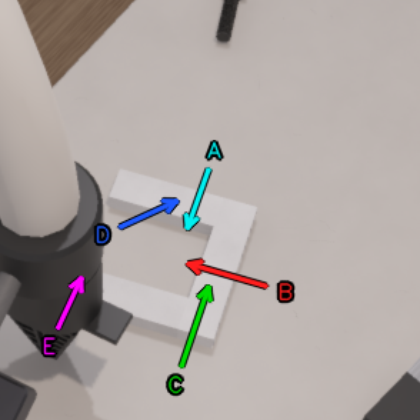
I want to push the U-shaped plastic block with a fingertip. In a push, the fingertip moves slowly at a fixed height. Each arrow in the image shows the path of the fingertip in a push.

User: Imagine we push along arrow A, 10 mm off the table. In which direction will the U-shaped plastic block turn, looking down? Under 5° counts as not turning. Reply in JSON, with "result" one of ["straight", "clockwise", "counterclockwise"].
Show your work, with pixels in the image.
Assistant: The push goes from (208, 169) to (187, 227).
In the image, it goes mostly down.
The center of mass is at (176, 259).
The push's line passes through the center of mass.
Pushing down, through the center of mass, slides it with almost no turn.
Answer: {"result": "straight"}
